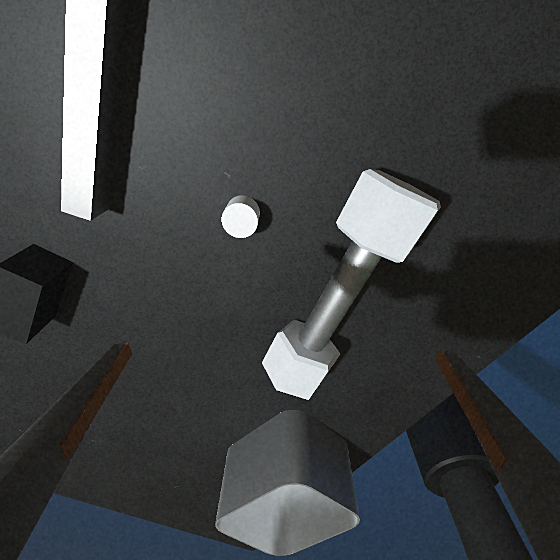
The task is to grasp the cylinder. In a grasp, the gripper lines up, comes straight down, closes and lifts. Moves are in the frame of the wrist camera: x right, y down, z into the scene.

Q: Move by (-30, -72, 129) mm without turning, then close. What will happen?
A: It's held firmly, and lifts cleanly.

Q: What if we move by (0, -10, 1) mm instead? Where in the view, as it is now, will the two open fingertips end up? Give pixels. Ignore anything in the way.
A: (132, 317) and (435, 324)

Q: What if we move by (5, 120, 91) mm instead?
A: (207, 511) and (372, 516)
